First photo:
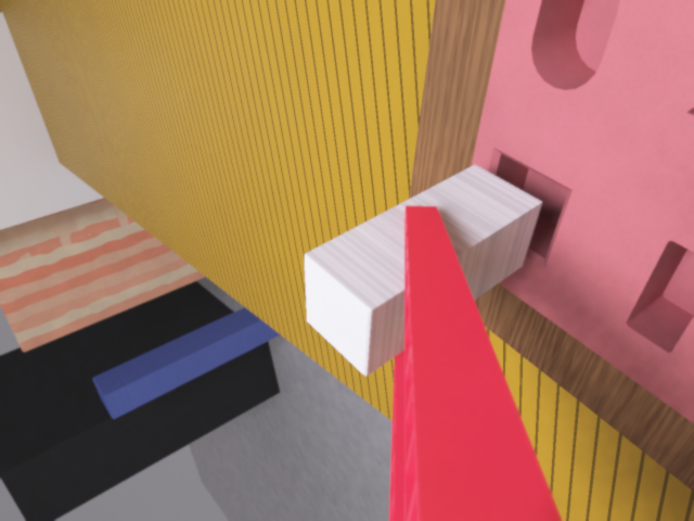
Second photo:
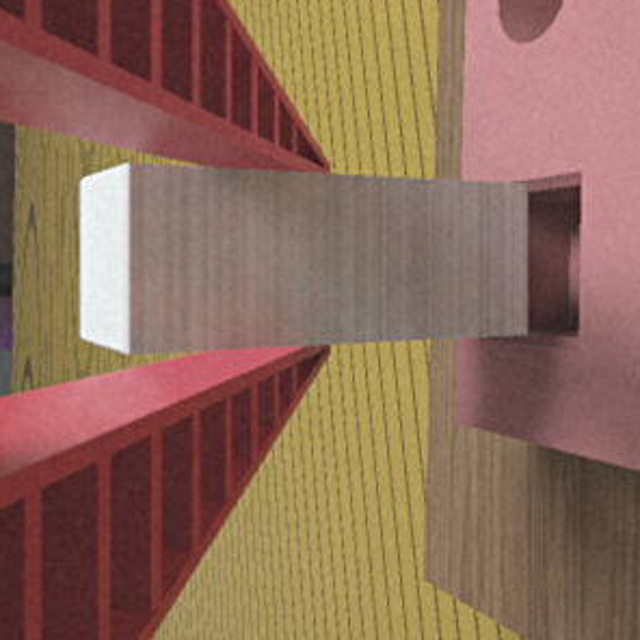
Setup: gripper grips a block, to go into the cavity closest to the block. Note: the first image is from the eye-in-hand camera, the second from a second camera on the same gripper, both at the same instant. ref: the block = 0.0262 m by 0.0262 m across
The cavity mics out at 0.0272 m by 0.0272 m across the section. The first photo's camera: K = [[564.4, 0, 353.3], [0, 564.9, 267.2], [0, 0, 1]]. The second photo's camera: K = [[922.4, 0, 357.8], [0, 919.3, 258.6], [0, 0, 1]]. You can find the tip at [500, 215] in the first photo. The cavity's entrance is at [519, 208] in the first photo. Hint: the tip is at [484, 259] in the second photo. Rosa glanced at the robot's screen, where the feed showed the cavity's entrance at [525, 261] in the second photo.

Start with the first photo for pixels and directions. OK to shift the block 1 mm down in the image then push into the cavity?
Not yet. Tilt the block's rear end 4° up in the image, pivoting on its tip. Then make that move, and push it straight in.
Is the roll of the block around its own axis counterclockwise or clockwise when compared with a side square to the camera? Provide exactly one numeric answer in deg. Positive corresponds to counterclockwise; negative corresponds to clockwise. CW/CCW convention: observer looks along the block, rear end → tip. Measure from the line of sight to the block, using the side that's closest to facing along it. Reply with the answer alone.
+35
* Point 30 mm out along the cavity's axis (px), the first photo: [457, 239]
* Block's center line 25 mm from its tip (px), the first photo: [448, 246]
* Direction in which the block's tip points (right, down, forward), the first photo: [0.76, -0.43, 0.49]
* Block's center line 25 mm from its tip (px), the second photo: [366, 259]
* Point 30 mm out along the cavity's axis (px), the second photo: [385, 254]
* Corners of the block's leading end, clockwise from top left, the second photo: [445, 195], [528, 186], [528, 331], [445, 322]
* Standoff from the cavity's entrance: 9 mm
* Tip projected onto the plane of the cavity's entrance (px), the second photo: [522, 261]
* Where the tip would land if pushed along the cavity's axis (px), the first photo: [517, 206]
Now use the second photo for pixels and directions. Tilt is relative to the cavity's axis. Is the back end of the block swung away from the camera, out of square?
No
